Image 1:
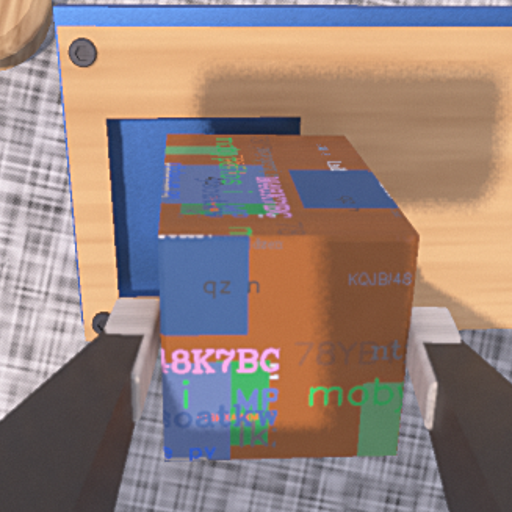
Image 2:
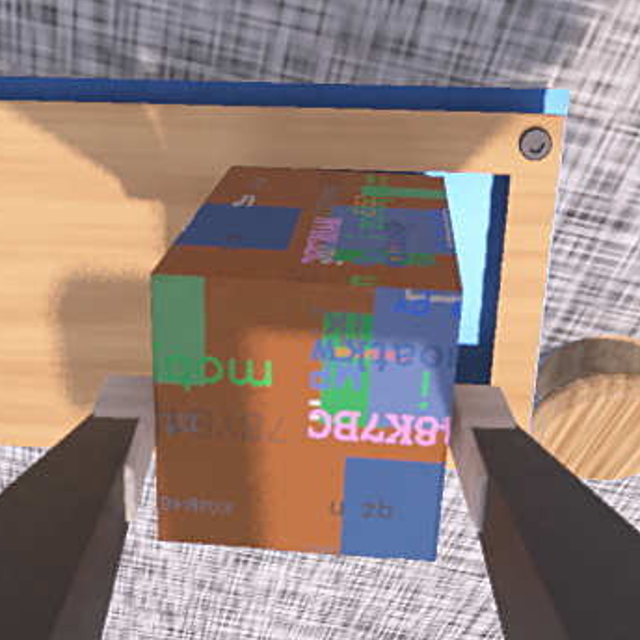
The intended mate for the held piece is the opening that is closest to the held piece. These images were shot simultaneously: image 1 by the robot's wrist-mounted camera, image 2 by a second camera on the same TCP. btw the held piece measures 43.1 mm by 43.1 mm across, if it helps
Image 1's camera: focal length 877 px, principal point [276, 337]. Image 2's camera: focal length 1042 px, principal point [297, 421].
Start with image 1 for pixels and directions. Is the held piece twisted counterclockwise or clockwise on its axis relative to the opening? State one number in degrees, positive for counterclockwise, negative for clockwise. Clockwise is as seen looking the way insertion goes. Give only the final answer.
-1
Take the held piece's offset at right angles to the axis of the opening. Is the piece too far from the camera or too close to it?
Too far from the camera, by 3.6 mm.
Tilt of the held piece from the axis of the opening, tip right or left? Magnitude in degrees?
0 deg
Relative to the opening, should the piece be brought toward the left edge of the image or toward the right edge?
It should be brought toward the left edge.
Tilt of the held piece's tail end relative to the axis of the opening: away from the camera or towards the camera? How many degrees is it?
0 deg
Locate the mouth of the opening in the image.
[206, 211]
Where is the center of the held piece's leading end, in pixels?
[254, 219]
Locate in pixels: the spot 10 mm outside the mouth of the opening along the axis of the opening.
[207, 223]
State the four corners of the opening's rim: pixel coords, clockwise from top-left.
[105, 118], [301, 116], [297, 295], [118, 300]
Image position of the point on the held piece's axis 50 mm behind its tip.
[272, 295]
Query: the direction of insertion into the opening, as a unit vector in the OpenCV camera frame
[-0.09, -0.42, 0.90]
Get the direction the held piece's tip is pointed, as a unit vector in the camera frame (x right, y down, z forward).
[-0.09, -0.42, 0.90]
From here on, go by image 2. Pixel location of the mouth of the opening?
[389, 282]
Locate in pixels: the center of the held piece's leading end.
[332, 272]
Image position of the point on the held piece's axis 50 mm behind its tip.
[314, 358]
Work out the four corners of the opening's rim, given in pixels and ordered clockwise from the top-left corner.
[280, 167], [511, 174], [490, 388], [279, 378]
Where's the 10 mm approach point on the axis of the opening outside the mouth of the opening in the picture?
[388, 296]
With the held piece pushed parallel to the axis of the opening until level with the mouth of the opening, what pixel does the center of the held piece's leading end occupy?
[332, 270]
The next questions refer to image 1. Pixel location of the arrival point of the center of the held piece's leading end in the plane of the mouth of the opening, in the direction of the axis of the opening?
[254, 218]
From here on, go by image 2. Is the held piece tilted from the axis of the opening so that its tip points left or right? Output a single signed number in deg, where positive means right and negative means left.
0
